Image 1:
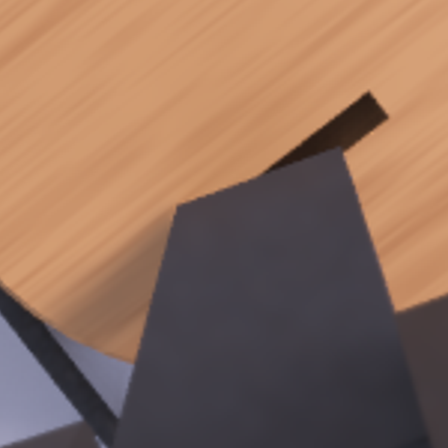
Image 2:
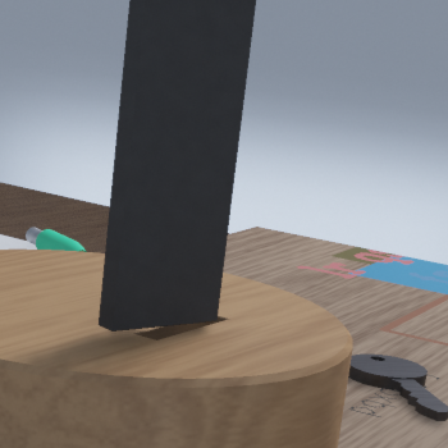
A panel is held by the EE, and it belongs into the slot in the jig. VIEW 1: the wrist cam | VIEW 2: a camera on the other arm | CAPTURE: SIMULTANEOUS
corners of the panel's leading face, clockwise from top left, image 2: (98, 325), (202, 315), (217, 321), (112, 332)
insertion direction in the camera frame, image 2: [-0.11, 0.95, 0.29]
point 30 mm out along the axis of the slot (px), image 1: (318, 213)
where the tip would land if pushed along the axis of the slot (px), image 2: (158, 331)
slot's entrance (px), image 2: (183, 326)
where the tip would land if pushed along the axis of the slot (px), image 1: (263, 187)
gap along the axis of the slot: 1 mm

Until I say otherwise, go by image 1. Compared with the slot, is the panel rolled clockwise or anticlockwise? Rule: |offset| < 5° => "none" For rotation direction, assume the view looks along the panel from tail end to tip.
clockwise

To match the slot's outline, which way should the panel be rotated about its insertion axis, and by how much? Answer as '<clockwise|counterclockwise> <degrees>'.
counterclockwise 18
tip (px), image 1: (263, 189)
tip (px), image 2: (158, 323)

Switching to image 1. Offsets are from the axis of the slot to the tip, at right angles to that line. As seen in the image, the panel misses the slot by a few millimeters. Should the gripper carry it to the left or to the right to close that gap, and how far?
To the right, 6 mm

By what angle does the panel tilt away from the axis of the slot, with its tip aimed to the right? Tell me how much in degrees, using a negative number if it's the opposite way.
0

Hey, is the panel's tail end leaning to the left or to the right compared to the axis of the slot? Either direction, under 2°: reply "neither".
neither

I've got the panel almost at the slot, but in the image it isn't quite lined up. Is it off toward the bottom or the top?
bottom

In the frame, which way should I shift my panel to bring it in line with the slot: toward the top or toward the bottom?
top
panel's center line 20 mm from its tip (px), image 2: (172, 199)
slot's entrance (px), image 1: (308, 159)
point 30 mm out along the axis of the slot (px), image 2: (204, 142)
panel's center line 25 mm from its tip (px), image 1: (264, 238)

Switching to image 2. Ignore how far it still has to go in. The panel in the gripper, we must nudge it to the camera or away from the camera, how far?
Away from the camera, 5 mm.

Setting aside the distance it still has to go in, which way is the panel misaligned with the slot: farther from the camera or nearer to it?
Nearer
